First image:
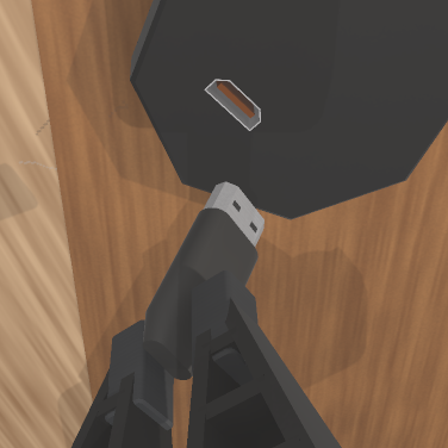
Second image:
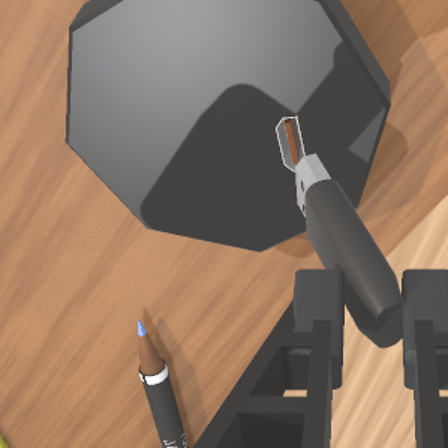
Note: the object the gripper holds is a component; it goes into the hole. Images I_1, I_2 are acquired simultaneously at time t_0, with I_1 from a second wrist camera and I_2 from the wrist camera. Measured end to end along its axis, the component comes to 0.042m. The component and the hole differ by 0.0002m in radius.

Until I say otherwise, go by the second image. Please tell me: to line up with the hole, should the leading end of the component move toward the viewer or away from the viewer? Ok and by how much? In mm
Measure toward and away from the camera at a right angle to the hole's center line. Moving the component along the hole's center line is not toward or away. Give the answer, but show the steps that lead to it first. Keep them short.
The second image: tip at [306, 182], hole at [291, 145]
The first image: tip at [243, 205], hole at [236, 102]
Let g be the gap along the axis, d the offset away from the second image's camera, and s the offset to the right in the second image
s ≈ 4.2 mm
In the second image it looks 6.9 mm out along the axis: 0.53 g + 0.85 d - 0.02 s = 6.9
In the first image it looks 20.9 mm out along the axis: 0.48 g - 0.83 d + 0.3 s = 20.9
Solving: g = 26.5 mm, d = -8.3 mm
Answer: Away, 8.3 mm
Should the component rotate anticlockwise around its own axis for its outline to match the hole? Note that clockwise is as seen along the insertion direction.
Yes
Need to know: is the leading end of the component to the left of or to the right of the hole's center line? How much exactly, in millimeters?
Right, 4.2 mm
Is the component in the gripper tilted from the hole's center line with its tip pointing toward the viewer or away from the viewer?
Toward
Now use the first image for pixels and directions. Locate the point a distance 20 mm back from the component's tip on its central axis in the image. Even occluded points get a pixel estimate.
[210, 273]
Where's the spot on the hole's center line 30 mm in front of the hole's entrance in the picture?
[245, 176]
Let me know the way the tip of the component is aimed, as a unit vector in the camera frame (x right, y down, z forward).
[0.37, -0.75, 0.55]
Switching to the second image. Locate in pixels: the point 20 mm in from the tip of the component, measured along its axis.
[342, 245]
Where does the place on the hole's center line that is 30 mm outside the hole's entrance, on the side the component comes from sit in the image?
[280, 222]
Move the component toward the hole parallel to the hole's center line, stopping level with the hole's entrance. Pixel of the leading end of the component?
[313, 116]
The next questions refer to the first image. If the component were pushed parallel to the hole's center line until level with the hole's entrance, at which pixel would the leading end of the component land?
[236, 139]
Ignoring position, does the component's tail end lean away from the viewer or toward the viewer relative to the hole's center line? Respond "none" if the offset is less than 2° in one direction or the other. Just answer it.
Away
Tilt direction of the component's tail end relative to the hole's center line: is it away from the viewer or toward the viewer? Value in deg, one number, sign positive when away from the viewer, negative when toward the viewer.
+7
